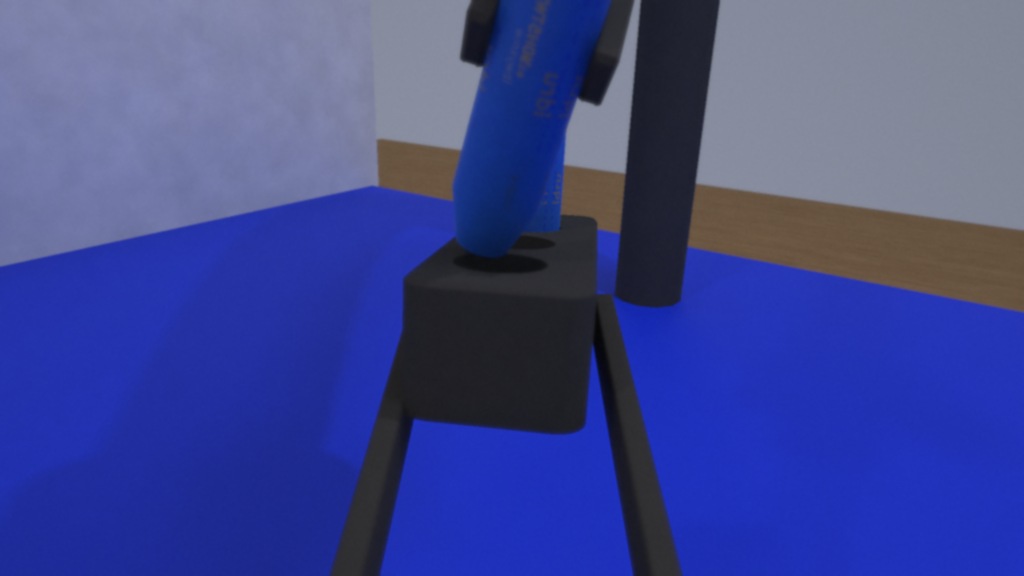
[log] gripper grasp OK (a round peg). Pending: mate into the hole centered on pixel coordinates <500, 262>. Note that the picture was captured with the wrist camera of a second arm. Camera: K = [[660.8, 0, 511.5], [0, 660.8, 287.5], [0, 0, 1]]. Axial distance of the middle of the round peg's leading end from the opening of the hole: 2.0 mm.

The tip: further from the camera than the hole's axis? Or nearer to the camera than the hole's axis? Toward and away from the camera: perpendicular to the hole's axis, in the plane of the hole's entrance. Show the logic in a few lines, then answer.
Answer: Tip at [482, 242], hole at [500, 262]
Gap along the axis ≈ 2.0 mm
Pushed straight in, it lands at [481, 253]
Its miss has a component of 8.7 px further from the camera
Scale that way ≈ 1.19 px/mm
Offset = 8.7 / 1.19 = 7.3 mm
=> Further
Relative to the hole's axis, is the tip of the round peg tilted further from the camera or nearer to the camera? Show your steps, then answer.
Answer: If it were straight, the round peg would be seen about 80° from end-on
It's seen about 62° from end-on
Its tail end leans 80 - 62 = 18° nearer to the camera, so its tip points further from the camera
=> Further
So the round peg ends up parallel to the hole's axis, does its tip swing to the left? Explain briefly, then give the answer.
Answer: Tip at [482, 242]
30 mm back along its center line: [532, 75]
If it were straight, that would be at [489, 62]
The difference has a component of 42.8 px to the right
At about 6.32 px/mm, that's 42.8 / 6.32 = 6.8 mm
Its tail end leans asin(6.8 / 30) = 13° that way, so its tip points to the left
=> No
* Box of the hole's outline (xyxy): [452, 253, 547, 273]
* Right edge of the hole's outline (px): [547, 264]
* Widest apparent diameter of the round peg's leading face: 54 px
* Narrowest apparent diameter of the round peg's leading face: 26 px
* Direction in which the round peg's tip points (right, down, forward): [-0.28, 0.81, 0.52]
